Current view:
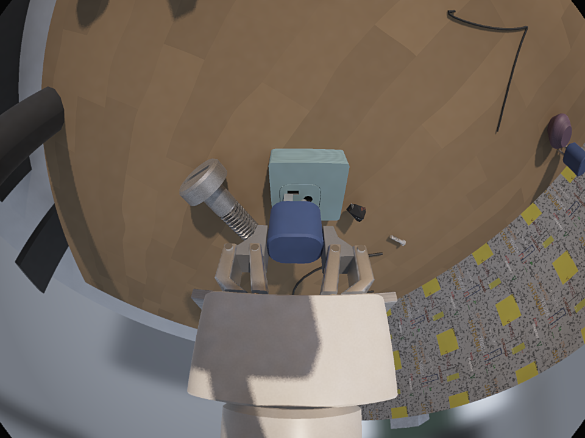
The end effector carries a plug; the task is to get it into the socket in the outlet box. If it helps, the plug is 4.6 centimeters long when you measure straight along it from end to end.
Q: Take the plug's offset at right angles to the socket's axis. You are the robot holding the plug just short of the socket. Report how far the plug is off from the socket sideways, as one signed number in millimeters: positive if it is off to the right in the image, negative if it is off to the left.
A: -3.3 mm
